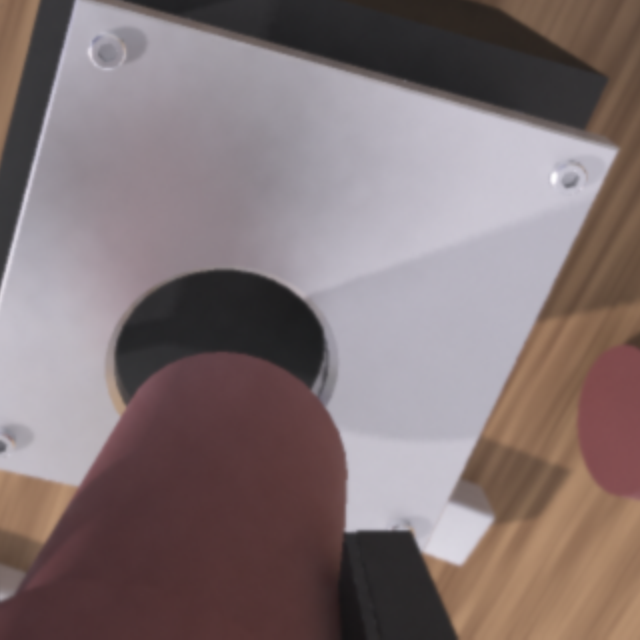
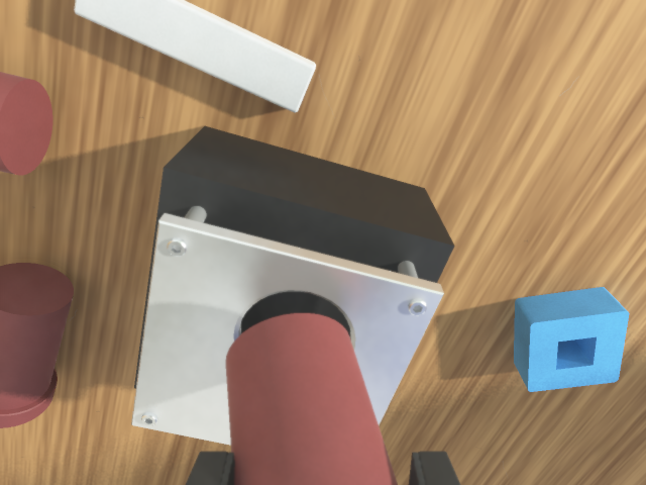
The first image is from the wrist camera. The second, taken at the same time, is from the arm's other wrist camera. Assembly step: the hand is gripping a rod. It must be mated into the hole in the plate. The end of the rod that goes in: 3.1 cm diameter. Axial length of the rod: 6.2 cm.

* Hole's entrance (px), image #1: [221, 369]
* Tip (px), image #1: [229, 464]
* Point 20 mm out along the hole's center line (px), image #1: [232, 465]
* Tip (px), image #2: [289, 356]
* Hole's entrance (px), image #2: [294, 341]
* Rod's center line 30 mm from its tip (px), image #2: [313, 479]
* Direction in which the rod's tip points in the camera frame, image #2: [-0.21, -0.63, 0.75]
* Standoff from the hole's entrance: 13 mm
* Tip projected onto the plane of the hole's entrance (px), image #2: [293, 323]
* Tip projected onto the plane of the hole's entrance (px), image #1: [222, 404]

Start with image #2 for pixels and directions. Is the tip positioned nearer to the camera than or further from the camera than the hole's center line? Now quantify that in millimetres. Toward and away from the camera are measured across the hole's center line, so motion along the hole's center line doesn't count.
Nearer, 6 mm

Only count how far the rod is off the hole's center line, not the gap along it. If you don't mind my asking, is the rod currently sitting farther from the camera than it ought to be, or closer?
closer

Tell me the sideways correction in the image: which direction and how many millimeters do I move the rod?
Right, 1 mm

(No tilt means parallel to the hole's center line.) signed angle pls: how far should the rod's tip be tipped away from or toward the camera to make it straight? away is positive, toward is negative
+11°

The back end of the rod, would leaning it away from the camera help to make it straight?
No

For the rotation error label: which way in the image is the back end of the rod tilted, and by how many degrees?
Right, 14°

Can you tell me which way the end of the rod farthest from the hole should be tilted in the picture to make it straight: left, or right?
Left
